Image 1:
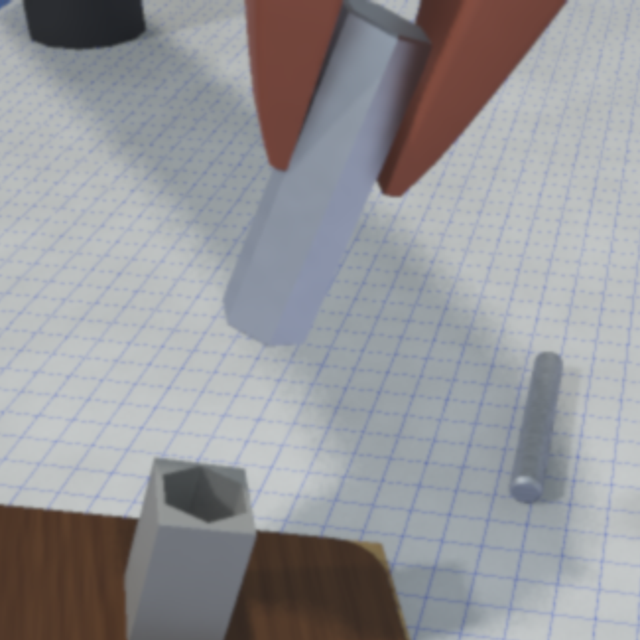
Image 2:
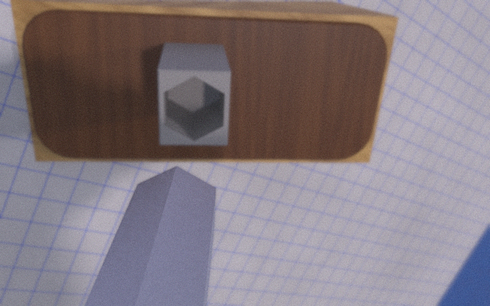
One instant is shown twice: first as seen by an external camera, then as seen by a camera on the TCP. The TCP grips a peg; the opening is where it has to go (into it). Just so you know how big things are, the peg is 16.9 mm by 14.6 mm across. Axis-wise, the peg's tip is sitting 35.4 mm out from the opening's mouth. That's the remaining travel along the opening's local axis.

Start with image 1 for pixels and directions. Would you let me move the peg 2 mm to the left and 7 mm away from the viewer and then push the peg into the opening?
No. That move goes the wrong way. Tilt the peg's rear end 6° to the left, pivoting on its leading end. Move the peg 2 mm to the left and 7 mm toward the viewer. Then push it straight in.
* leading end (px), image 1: (262, 324)
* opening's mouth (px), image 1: (204, 493)
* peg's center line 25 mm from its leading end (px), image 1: (312, 203)
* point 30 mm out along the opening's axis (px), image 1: (241, 363)
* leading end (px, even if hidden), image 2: (177, 203)
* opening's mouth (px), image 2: (194, 109)
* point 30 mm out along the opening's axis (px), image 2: (194, 162)
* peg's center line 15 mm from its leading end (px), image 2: (164, 253)
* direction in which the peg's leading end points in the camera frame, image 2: [0.00, -0.43, 0.90]
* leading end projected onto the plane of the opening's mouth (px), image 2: (181, 131)
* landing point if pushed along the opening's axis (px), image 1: (219, 476)

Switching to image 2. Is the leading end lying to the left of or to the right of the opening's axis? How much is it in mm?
3 mm left

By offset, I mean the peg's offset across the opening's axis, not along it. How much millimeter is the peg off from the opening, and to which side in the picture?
3 mm to the left
